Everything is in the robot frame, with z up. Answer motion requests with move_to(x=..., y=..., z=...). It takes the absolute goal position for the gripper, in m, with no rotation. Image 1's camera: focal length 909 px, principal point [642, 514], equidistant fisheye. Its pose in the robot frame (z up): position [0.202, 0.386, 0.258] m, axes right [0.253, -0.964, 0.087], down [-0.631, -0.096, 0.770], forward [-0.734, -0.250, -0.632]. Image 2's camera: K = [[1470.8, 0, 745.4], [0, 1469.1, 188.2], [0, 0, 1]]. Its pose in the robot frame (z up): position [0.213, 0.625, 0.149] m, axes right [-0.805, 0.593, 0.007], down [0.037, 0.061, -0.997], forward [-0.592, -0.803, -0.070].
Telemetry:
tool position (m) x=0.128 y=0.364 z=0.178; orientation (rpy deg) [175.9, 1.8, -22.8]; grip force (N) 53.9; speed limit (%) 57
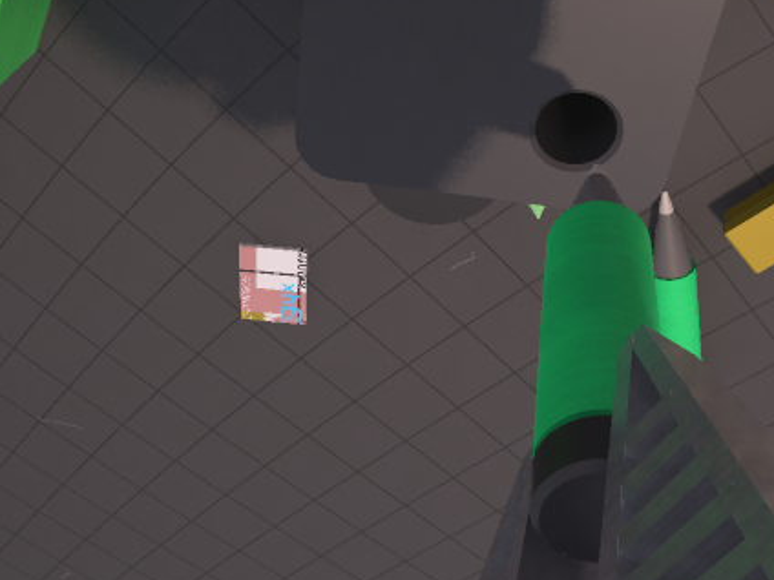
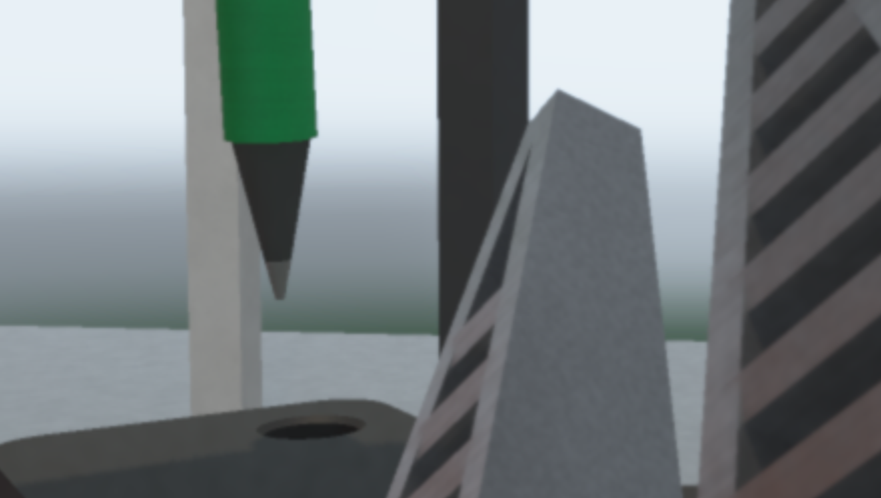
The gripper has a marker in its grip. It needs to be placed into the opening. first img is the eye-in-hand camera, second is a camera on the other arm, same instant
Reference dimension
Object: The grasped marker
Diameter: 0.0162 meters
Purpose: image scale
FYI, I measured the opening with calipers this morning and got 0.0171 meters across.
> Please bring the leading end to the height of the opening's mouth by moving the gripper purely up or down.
move_to(x=0.128, y=0.364, z=0.154)

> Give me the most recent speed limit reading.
57%
